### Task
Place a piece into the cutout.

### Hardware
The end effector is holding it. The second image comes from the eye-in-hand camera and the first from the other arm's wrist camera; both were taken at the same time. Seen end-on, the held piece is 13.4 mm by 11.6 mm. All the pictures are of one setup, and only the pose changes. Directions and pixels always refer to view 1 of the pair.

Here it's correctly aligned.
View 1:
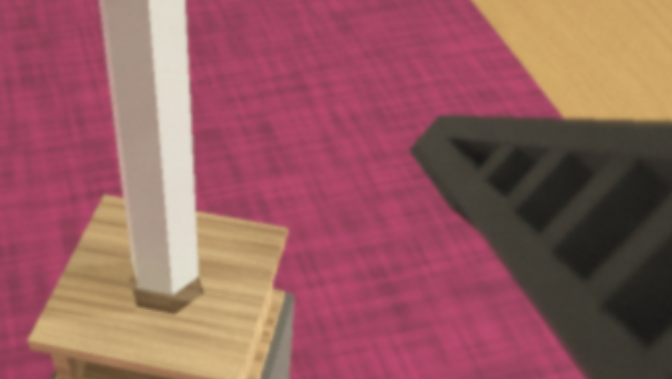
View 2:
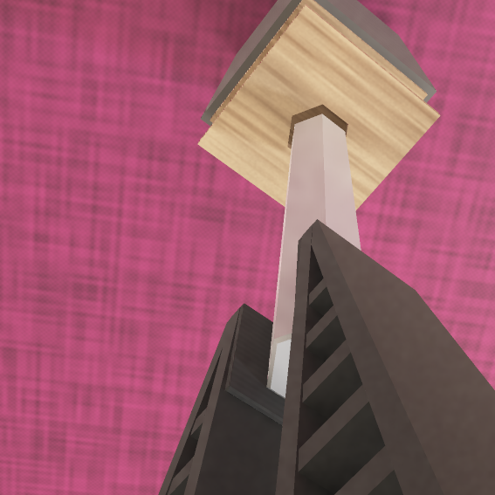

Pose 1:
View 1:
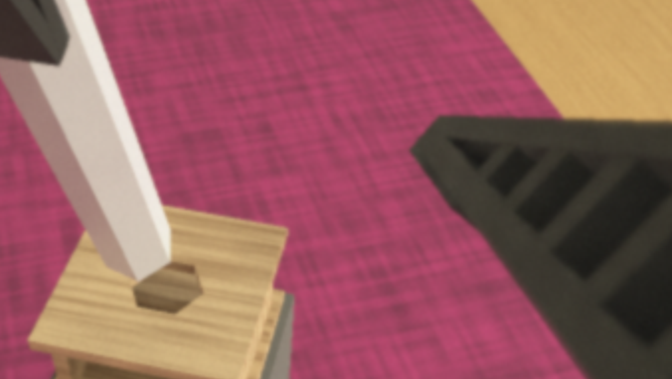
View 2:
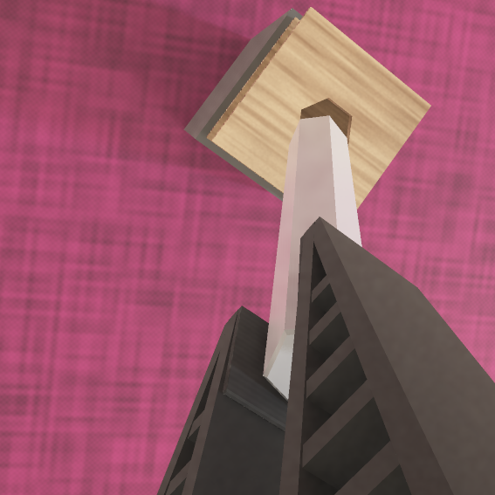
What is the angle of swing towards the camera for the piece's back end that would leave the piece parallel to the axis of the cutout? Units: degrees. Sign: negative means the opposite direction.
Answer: -18
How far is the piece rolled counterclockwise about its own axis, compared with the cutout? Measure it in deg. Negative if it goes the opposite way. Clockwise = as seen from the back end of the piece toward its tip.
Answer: -14
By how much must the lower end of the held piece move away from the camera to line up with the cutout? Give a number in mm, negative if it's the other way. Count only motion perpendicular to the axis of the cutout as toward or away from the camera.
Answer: 3.8
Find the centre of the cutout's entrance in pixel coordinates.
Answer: [166, 285]
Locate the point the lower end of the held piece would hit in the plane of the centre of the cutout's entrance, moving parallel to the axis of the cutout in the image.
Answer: [144, 302]
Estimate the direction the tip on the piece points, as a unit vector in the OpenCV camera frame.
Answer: [0.06, 0.39, 0.92]
